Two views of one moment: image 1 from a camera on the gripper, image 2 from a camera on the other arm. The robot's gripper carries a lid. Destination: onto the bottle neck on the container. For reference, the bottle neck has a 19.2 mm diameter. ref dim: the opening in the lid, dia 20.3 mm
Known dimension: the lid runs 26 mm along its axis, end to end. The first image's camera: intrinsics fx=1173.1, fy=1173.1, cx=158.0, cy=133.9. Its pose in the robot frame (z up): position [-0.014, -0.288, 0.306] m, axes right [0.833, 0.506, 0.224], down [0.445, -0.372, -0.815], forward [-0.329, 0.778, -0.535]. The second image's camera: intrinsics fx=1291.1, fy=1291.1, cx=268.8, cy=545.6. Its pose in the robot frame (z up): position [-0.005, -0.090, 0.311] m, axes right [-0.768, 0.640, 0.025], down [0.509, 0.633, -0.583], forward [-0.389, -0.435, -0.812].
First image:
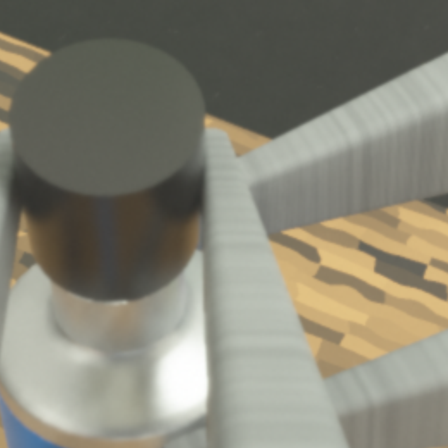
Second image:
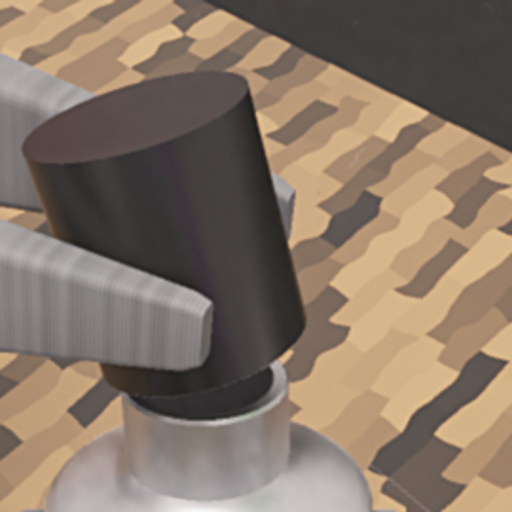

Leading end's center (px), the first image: (114,227)
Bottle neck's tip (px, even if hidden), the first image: (115,250)
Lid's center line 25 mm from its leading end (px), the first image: (107,117)
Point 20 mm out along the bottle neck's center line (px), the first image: (105,141)
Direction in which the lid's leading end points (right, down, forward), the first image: [0.00, 0.59, 0.81]
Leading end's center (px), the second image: (204,343)
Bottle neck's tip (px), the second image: (204,377)
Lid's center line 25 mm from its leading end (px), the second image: (137,122)
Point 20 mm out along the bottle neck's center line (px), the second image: (198,209)
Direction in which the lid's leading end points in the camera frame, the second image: [0.24, 0.79, 0.56]
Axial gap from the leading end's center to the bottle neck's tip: 4.5 mm
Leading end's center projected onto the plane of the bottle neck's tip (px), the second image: (205,378)
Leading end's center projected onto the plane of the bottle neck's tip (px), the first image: (116,250)
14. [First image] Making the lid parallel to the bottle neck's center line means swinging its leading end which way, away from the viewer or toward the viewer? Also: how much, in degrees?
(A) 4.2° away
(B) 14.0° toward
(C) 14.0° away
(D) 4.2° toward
B
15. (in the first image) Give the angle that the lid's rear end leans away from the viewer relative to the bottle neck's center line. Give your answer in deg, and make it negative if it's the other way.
-14.0
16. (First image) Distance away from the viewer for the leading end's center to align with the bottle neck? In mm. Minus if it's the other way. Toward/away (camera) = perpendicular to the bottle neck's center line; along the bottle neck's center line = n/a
-0.1
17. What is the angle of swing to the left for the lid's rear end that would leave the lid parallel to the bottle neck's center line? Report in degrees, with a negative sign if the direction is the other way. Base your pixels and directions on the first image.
+0.8
